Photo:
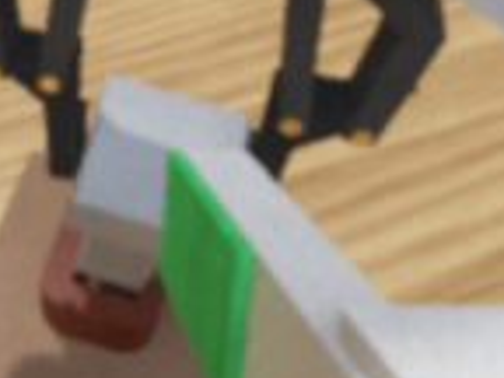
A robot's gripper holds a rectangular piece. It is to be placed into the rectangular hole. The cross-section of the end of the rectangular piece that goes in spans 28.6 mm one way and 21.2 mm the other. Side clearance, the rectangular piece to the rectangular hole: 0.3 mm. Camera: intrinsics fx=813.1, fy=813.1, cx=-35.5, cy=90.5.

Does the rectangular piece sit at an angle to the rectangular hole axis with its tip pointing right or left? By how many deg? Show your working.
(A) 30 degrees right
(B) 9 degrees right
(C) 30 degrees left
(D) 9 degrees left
Tip at (117, 240)
50 mm back along its center line: (152, 177)
If it were straight, that would be at (128, 136)
The difference has a component of 28.1 px right
At about 3.61 px/mm, that's 28.1 / 3.61 = 7.8 mm
Its back end leans asin(7.8 / 50) = 9° that way, so its tip points left
=> D
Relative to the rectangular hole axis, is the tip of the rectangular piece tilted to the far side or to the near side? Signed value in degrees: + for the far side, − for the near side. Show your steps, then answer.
Tip at (117, 240)
50 mm back along its center line: (152, 177)
If it were straight, that would be at (128, 136)
The difference has a component of 33.0 px to the near side
At about 2.59 px/mm, that's 33.0 / 2.59 = 12.7 mm
Its back end leans asin(12.7 / 50) = 15° that way, so its tip points to the far side
=> 15
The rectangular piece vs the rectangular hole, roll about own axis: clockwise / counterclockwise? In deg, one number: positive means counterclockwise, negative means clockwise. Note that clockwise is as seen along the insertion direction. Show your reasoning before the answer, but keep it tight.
Across its tip, its midline runs from (86, 230) to (148, 250)
Matched to the rectangular hole, that would run from (86, 228) to (147, 252)
So it's rolled about 3° counterclockwise
=> 3
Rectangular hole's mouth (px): (114, 256)
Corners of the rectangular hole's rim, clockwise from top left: (94, 215), (156, 231), (137, 301), (70, 282)
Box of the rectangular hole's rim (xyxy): [70, 215, 156, 301]
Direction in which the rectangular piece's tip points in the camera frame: [-0.04, 0.51, 0.86]
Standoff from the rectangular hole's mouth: 7.7 mm
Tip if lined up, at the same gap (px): (116, 242)
